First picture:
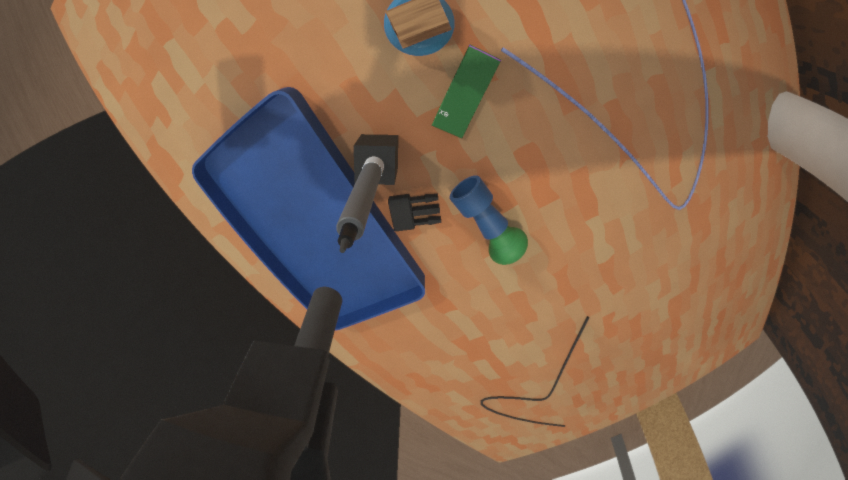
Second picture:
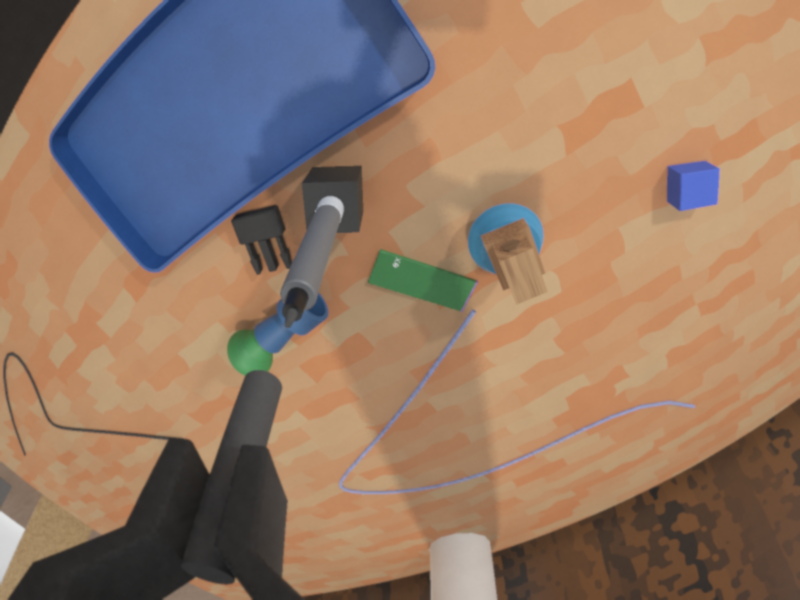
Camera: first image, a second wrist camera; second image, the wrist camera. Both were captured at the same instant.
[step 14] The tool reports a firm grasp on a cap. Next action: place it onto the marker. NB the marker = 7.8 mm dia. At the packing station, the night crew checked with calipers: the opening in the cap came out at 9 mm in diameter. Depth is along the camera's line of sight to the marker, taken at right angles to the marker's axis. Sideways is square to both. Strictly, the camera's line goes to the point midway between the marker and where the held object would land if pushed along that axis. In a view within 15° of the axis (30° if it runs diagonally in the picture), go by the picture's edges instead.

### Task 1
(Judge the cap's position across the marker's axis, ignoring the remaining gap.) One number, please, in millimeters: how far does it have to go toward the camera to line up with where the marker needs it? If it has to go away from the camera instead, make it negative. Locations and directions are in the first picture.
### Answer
+1.4 mm
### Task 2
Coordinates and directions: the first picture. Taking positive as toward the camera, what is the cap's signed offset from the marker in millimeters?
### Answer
-1.4 mm
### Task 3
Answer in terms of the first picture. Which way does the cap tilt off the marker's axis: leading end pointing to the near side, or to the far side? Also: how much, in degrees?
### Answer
0°
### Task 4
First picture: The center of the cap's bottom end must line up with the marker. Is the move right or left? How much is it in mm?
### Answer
0.5 mm left
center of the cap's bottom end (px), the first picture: (327, 297)
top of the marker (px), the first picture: (342, 250)
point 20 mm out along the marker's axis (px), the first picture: (331, 282)
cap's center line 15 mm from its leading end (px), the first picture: (317, 329)
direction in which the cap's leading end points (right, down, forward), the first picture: [0.00, -0.55, 0.84]
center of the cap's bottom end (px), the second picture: (263, 383)
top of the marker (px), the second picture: (287, 325)
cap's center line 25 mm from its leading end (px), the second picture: (239, 457)
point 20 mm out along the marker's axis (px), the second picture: (273, 367)
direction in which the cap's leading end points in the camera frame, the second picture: [0.00, -0.55, 0.84]
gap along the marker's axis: 26.6 mm
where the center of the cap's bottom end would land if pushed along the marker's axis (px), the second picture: (283, 325)
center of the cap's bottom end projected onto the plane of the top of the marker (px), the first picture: (342, 253)
